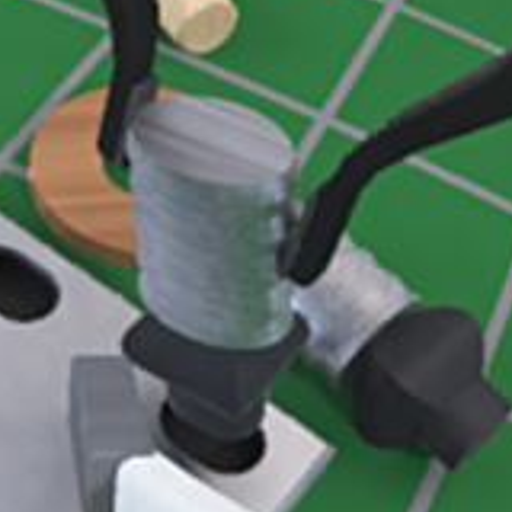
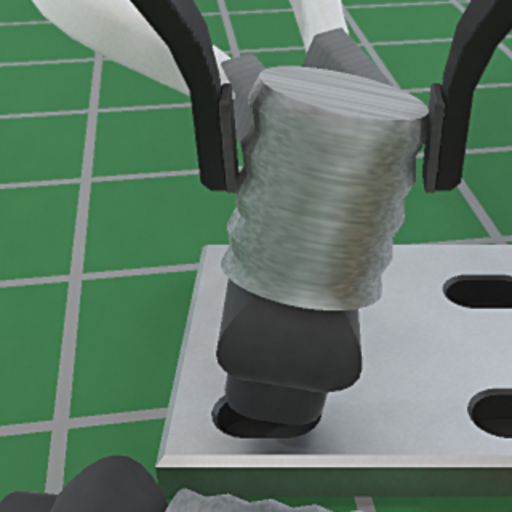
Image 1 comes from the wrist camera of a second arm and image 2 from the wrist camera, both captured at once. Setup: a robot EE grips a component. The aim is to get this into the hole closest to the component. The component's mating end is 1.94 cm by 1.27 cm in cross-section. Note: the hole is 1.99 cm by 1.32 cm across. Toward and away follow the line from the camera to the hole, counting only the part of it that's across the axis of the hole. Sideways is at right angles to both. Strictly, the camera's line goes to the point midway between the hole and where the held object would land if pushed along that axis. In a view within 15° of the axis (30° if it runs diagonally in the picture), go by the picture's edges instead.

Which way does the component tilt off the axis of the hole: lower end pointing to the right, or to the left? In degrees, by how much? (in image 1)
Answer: right, 11°
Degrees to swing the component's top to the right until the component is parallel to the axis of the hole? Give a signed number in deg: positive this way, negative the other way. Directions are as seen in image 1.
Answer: 11
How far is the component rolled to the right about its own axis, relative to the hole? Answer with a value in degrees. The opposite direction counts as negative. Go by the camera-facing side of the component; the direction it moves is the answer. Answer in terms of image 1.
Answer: 0
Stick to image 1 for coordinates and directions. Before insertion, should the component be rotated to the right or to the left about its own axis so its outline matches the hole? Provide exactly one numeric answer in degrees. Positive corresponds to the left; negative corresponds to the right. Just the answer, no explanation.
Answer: 0
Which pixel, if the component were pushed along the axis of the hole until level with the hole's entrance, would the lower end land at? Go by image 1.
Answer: (212, 418)
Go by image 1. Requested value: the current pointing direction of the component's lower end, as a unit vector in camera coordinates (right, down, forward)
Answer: [0.16, 0.68, 0.71]
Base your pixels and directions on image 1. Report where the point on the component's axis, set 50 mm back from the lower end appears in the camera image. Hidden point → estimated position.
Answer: (213, 199)
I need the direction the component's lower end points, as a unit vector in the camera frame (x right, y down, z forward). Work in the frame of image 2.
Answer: [-0.20, 0.80, 0.56]
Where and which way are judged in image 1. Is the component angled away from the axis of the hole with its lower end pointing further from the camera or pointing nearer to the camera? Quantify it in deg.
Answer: nearer, 3°
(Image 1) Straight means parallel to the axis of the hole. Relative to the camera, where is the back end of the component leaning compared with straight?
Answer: Away from the camera
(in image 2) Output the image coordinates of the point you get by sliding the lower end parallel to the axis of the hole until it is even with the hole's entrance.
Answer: (274, 418)
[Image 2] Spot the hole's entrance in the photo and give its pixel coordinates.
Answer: (266, 412)
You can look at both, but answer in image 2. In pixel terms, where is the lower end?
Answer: (273, 401)
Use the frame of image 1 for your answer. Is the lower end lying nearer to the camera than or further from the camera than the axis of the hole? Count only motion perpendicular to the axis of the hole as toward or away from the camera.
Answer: further
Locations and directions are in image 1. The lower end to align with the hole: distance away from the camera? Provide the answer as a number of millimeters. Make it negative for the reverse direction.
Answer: -2
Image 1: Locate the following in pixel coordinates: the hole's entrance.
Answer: (212, 429)
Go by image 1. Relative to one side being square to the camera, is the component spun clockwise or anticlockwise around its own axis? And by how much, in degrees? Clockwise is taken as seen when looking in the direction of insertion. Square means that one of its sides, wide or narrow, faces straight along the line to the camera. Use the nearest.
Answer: clockwise, 36°
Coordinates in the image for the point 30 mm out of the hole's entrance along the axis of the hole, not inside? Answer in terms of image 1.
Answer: (244, 335)
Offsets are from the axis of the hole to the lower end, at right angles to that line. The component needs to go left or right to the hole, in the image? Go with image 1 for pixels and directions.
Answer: Right
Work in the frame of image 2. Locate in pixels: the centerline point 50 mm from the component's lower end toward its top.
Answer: (328, 164)
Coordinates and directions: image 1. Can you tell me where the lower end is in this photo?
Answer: (216, 405)
